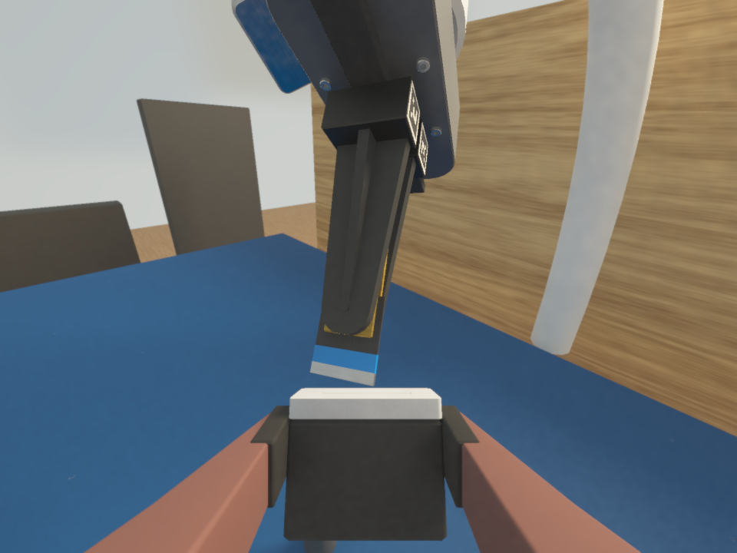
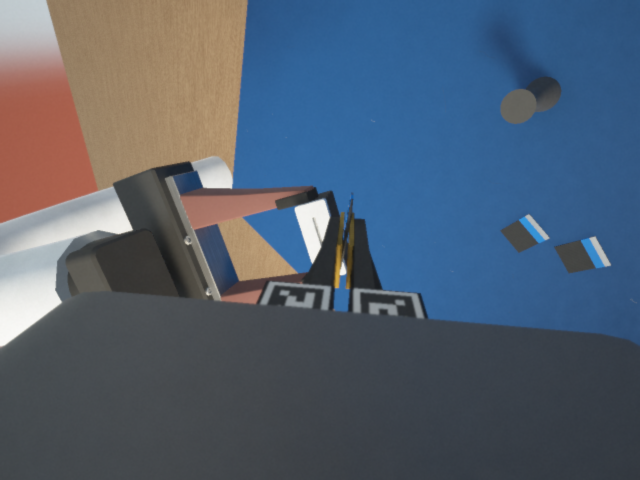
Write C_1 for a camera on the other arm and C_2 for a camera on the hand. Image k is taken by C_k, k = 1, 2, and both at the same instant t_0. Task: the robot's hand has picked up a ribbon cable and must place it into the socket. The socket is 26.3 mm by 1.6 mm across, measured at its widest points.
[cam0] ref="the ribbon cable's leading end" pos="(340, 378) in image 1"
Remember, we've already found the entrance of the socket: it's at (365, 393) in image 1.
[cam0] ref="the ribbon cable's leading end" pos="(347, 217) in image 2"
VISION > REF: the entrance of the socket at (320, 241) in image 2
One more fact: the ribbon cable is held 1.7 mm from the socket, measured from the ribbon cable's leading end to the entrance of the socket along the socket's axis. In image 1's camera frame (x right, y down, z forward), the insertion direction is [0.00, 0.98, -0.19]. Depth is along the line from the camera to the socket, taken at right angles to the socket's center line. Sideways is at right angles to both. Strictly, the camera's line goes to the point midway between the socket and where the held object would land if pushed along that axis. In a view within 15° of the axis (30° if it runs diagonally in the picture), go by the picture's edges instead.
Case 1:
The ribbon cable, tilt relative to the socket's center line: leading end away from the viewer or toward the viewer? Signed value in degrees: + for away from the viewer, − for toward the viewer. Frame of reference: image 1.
-0.8
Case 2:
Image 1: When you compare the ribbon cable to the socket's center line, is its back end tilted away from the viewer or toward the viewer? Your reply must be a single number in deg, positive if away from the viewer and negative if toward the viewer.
0.8
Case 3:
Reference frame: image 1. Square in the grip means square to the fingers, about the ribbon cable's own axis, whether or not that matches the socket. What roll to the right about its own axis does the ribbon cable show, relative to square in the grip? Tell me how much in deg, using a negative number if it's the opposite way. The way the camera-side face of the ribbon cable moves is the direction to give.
-6.6
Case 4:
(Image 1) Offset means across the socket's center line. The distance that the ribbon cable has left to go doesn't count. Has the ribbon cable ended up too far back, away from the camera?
Yes
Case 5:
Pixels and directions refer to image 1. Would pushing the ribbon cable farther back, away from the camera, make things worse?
Yes
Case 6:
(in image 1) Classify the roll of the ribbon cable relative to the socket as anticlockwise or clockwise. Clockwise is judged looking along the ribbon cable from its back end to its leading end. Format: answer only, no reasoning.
clockwise
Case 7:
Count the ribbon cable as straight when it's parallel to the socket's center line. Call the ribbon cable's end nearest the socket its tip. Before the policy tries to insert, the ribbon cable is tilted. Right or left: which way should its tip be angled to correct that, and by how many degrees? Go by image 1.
Right, 8.2 degrees
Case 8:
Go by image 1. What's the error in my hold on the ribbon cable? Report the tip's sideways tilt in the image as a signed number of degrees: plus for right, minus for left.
-8.2°
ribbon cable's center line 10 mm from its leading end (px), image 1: (345, 349)
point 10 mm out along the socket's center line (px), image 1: (365, 357)
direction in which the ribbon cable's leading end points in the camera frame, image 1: [-0.14, 0.97, -0.21]
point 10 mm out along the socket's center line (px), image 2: (317, 247)
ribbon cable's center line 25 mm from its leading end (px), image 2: (346, 237)
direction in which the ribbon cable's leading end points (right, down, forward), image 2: [0.10, -0.41, 0.91]
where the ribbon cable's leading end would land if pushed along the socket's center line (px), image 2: (347, 216)
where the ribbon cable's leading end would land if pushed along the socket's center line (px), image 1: (340, 383)
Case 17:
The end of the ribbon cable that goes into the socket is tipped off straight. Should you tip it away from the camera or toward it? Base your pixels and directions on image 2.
away
